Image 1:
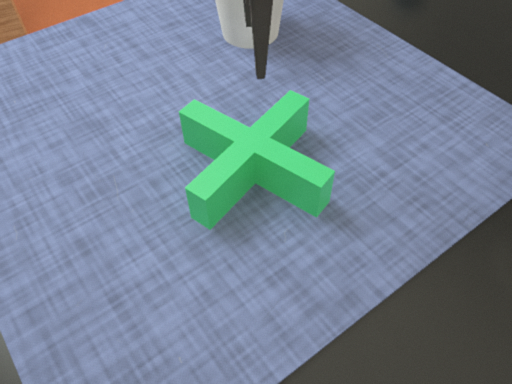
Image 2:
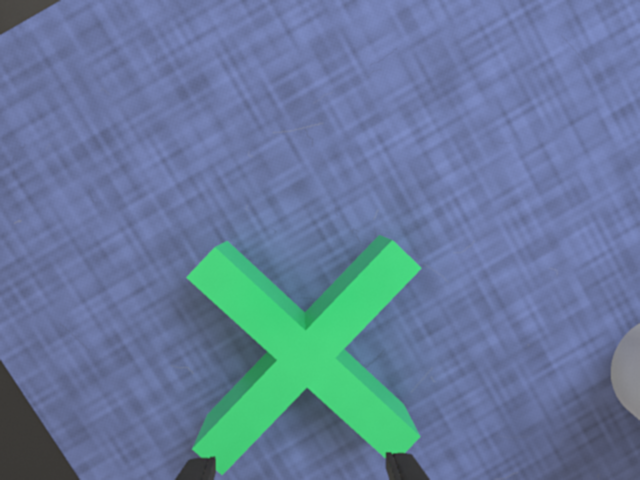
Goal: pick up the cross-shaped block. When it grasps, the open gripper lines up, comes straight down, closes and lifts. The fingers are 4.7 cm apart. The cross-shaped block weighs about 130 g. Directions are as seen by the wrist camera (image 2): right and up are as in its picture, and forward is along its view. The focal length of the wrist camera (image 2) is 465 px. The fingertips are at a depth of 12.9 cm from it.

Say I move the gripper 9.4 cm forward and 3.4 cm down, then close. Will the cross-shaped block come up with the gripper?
No.
